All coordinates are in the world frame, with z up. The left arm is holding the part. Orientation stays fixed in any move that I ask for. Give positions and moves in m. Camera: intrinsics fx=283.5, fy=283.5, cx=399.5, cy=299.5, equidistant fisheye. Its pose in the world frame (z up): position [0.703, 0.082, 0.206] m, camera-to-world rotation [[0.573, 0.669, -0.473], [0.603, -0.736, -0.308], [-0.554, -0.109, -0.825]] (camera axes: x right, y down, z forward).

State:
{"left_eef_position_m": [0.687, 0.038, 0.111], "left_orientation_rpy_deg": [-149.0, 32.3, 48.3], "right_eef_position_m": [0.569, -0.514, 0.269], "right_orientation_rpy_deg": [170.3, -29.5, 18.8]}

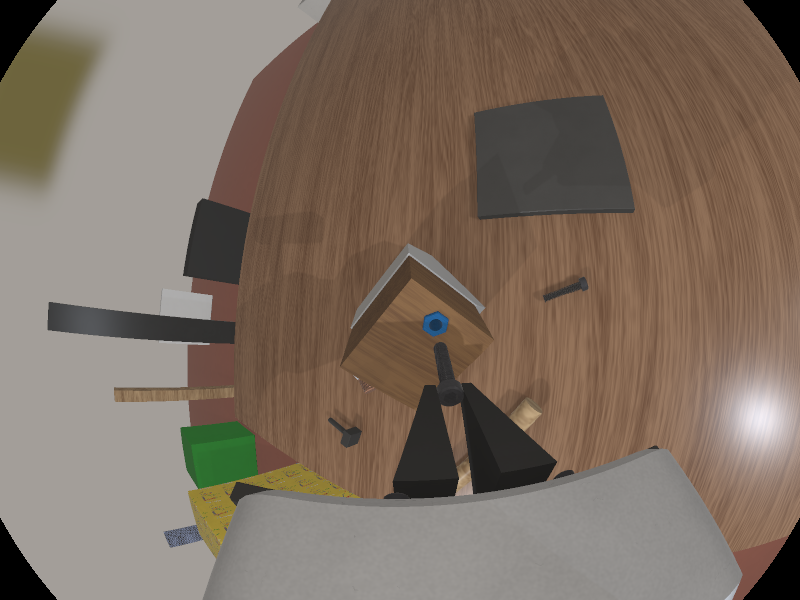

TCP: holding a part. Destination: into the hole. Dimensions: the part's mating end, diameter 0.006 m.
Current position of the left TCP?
[0.687, 0.038, 0.111]
